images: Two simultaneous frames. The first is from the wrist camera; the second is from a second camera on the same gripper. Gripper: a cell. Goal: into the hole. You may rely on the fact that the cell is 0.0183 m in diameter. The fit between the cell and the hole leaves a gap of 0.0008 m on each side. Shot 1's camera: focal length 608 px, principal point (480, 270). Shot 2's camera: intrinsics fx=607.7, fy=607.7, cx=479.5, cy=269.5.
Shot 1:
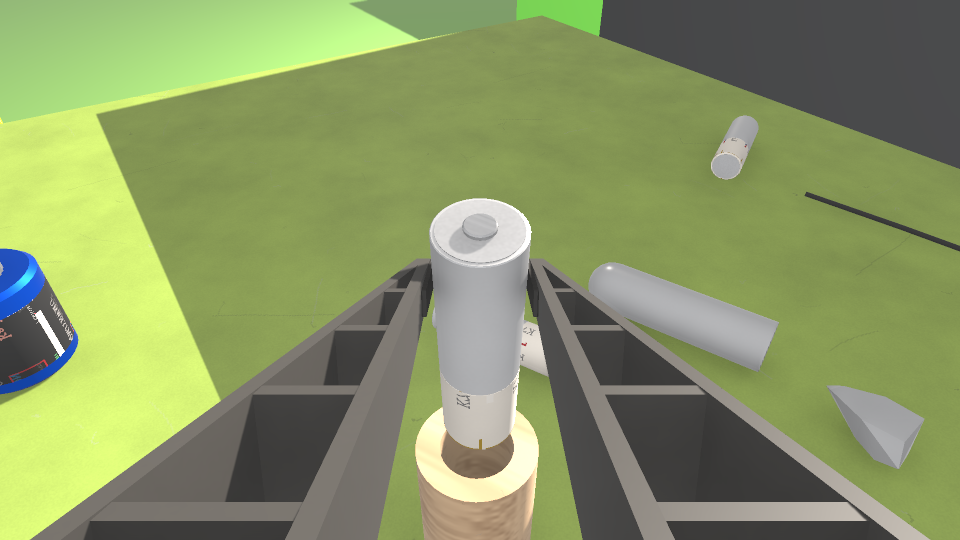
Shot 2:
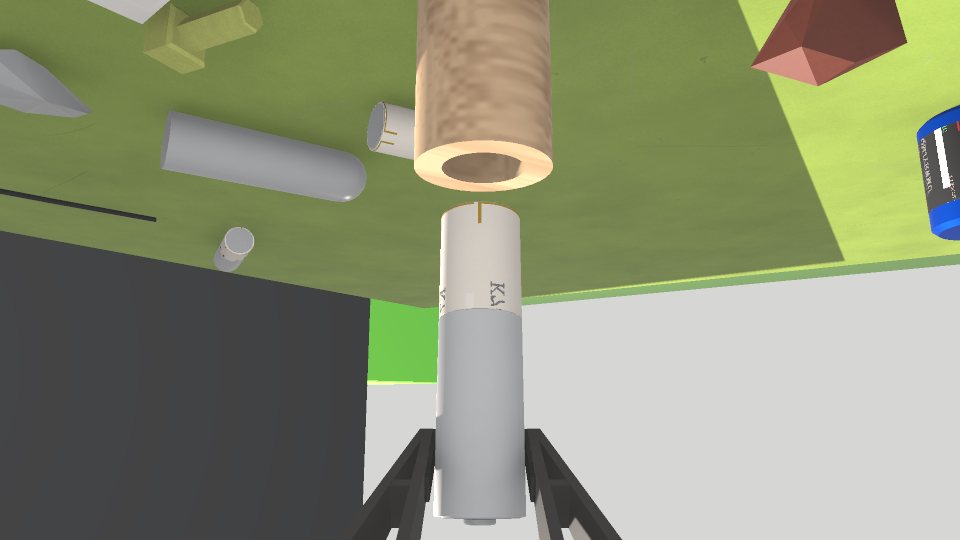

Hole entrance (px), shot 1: (476, 446)
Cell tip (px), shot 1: (479, 417)
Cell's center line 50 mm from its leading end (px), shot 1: (479, 286)
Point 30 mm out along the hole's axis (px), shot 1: (476, 368)
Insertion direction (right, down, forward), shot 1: [0.00, 0.79, 0.61]
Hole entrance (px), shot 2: (483, 168)
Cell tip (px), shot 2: (480, 217)
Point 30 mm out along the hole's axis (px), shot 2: (483, 293)
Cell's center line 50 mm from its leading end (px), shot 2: (480, 438)
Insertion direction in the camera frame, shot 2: [0.00, -0.98, 0.20]
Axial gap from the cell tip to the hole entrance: 12.2 mm
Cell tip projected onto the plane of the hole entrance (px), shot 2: (480, 168)
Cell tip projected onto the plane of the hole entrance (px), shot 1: (479, 446)
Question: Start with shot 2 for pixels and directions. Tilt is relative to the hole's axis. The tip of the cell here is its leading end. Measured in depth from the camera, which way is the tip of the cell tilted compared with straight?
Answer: Away from the camera
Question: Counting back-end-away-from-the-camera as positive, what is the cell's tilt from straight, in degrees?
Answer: -9 degrees
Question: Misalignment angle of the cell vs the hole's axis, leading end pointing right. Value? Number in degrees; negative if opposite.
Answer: 0
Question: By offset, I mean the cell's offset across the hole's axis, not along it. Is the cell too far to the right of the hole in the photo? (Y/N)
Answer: N
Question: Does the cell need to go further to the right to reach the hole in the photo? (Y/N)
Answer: Y
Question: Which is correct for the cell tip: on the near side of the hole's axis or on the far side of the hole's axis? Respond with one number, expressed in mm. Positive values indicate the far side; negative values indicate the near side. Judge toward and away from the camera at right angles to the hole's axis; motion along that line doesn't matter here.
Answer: -0.2
